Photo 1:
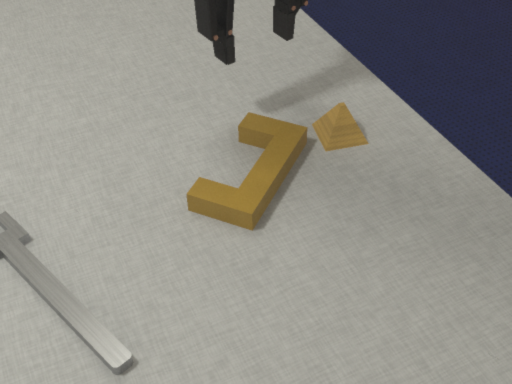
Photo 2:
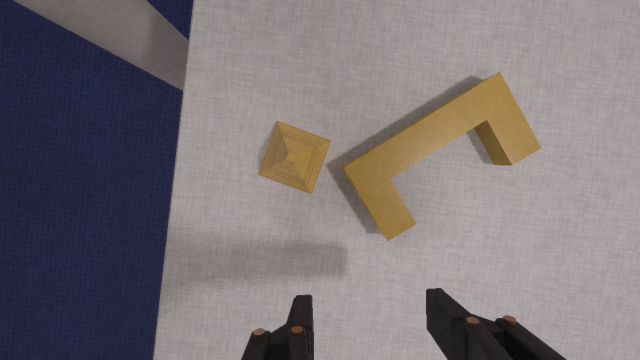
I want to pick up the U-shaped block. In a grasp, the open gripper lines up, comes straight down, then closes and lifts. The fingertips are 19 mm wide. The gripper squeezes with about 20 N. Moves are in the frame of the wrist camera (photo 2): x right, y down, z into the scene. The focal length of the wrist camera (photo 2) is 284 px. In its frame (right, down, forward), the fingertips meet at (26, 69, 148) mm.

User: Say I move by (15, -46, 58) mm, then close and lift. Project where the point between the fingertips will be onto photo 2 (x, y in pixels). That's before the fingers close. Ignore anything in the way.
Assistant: (376, 211)

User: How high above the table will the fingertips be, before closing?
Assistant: 11 mm

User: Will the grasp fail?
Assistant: No.
